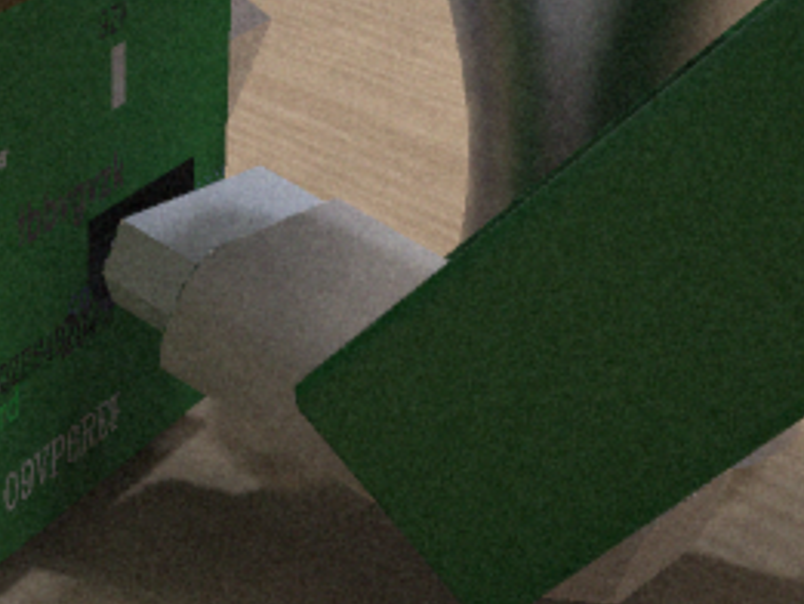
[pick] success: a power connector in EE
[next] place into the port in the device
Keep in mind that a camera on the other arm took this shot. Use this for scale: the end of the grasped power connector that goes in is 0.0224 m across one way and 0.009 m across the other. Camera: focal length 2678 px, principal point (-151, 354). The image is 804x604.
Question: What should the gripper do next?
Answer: Swing the power connector's tail end 21° toward the top of the picture and 2° further from the camera, pivoting on its leading end. Move the power connector 1 mm toward the bottom of the picture and 2 mm further from the camera. Then push it straight in.
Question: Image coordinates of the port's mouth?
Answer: (142, 237)
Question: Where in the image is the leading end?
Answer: (175, 234)
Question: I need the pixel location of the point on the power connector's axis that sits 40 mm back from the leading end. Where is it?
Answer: (570, 472)
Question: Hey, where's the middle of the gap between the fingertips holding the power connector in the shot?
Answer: (465, 430)
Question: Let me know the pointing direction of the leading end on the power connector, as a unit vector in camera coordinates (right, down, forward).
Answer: [-0.74, -0.50, 0.46]
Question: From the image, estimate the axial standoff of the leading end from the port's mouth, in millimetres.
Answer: 4 mm
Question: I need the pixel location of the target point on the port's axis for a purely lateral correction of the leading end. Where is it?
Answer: (182, 243)
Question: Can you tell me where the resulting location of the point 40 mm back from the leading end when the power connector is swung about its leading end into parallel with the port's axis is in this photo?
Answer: (637, 303)
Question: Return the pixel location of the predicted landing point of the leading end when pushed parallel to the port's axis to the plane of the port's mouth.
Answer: (134, 228)
